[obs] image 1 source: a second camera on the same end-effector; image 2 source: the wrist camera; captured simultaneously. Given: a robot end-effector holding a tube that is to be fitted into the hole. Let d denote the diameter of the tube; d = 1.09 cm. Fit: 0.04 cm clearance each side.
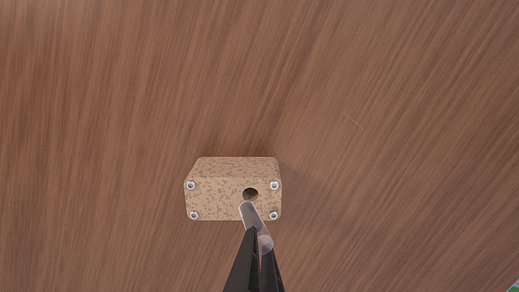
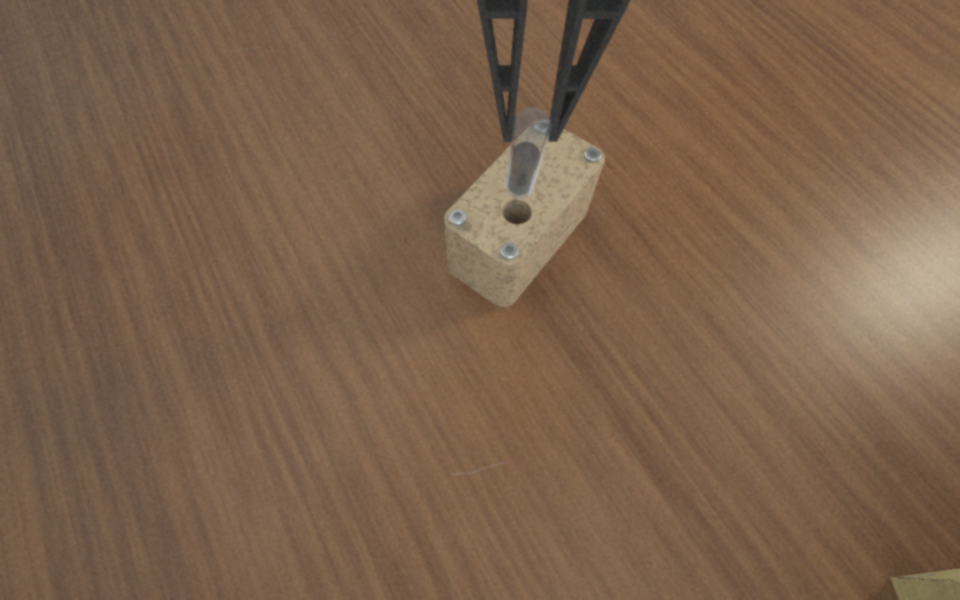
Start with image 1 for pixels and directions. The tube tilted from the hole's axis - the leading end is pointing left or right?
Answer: left
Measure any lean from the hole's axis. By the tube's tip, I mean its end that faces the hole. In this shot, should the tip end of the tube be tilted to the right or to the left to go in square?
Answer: It should be tilted to the right.
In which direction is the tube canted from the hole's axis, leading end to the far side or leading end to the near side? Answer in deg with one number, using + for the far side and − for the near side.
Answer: 11
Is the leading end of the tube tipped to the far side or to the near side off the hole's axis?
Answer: far side
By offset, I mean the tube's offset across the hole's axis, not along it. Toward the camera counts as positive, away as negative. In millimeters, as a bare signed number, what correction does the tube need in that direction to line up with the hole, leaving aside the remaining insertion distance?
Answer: 2
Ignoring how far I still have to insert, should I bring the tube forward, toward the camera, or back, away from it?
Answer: I should bring it forward.
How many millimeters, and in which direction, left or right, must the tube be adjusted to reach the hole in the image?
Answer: 2 mm, right
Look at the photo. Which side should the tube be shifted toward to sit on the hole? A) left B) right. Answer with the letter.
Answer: B
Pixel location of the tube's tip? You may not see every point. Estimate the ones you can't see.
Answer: [246, 207]
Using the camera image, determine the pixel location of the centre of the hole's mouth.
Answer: [250, 194]
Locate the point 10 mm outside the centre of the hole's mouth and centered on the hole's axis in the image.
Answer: [249, 202]
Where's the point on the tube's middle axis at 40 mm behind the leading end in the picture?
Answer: [260, 238]
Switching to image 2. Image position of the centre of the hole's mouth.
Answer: [517, 211]
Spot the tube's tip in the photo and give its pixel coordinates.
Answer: [519, 185]
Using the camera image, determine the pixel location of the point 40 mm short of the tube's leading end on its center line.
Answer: [530, 134]
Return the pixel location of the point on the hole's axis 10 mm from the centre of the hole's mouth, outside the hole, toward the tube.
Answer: [519, 196]
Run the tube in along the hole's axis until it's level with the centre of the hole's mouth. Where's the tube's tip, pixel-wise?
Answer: [516, 205]
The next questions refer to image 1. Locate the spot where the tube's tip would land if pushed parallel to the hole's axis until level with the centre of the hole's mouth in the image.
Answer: [247, 197]
